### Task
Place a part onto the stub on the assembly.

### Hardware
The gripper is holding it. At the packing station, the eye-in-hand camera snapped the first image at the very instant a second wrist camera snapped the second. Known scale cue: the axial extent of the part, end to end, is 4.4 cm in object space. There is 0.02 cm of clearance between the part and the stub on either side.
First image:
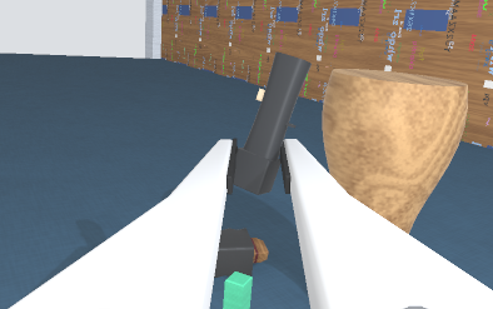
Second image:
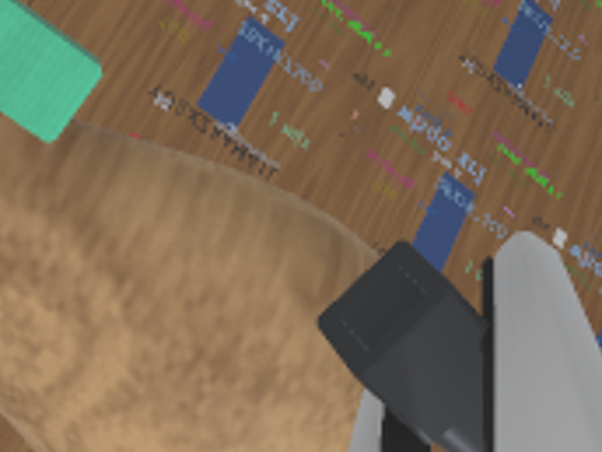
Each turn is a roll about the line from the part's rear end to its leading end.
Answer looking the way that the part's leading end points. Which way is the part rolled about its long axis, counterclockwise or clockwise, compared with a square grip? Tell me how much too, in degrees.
Clockwise, 23°
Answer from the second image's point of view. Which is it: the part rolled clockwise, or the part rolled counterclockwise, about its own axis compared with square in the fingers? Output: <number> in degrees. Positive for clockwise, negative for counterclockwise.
-23
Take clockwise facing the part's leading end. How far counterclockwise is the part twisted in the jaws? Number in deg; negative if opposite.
23
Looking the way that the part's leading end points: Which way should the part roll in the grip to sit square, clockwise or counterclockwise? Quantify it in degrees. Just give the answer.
Counterclockwise, 23°
